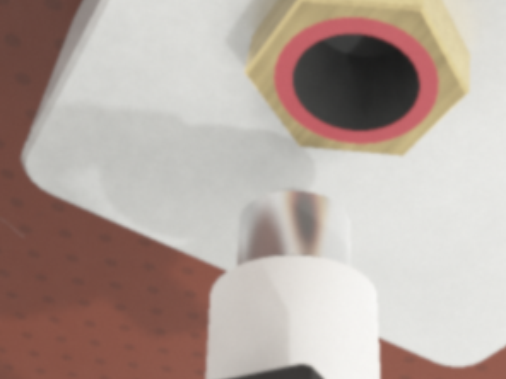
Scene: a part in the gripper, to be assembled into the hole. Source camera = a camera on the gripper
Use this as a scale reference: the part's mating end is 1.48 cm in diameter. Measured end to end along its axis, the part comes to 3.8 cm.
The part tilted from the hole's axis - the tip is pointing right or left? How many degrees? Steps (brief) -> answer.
Tip at (293, 210)
20 mm back along its center line: (293, 341)
If it were straight, that would be at (274, 333)
The difference has a component of 19.9 px right
At about 8.1 px/mm, that's 19.9 / 8.1 = 2.5 mm
Its back end leans asin(2.5 / 20) = 7° that way, so its tip points left
Answer: 7° left
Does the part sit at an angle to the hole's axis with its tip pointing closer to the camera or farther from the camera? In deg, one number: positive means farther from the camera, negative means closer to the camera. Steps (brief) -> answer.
If it were straight, the part would be seen about 50° from end-on
It's seen about 54° from end-on
Its back end leans 54 - 50 = 4° farther from the camera, so its tip points closer to the camera
Answer: -4
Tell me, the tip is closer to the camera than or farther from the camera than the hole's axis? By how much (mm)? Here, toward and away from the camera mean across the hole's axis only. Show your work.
Tip at (293, 210), hole at (355, 84)
Gap along the axis ≈ 2.3 mm
Pushed straight in, it lands at (296, 197)
Its miss has a component of 119.7 px farther from the camera
Scale that way ≈ 5.58 px/mm
Offset = 119.7 / 5.58 = 21.5 mm
Answer: 21.5 mm farther
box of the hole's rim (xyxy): [292, 32, 420, 131]
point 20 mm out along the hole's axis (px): (339, 213)
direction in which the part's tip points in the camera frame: [0.00, -0.87, 0.50]
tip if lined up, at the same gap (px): (354, 98)
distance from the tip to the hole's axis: 22.1 mm
